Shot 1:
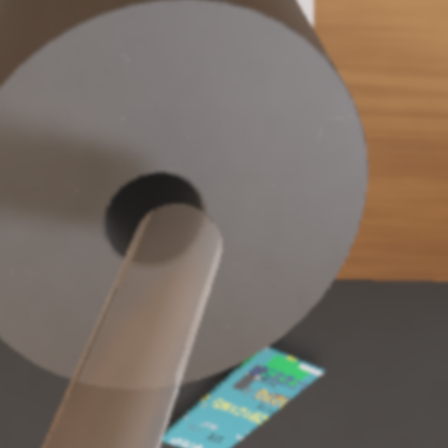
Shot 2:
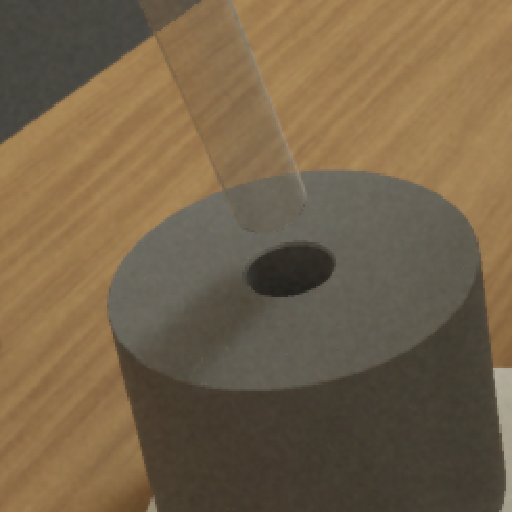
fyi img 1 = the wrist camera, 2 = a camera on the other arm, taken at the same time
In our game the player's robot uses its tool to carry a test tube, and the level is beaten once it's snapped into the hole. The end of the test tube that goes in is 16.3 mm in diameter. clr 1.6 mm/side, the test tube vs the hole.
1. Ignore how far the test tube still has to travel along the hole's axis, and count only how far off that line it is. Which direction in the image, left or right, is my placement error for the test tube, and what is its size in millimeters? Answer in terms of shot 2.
Left, 1.5 mm

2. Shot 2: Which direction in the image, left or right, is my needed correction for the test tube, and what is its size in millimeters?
Right, 1.5 mm

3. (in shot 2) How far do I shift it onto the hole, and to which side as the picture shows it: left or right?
1.5 mm to the right

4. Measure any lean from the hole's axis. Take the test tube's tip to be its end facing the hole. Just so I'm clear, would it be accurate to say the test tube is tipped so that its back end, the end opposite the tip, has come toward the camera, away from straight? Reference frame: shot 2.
Yes

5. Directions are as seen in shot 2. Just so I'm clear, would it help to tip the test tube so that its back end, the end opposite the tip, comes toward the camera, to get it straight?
No

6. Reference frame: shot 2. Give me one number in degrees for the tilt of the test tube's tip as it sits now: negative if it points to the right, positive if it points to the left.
-8°

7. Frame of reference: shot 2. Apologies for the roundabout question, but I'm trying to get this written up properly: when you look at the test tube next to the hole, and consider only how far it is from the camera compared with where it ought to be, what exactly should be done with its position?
Move it closer to the camera

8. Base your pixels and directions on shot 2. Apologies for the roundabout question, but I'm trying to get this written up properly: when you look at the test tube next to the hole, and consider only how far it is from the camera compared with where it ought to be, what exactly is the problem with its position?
It's too far from the camera

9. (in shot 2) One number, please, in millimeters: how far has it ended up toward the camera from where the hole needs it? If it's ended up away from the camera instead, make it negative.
-4.0 mm
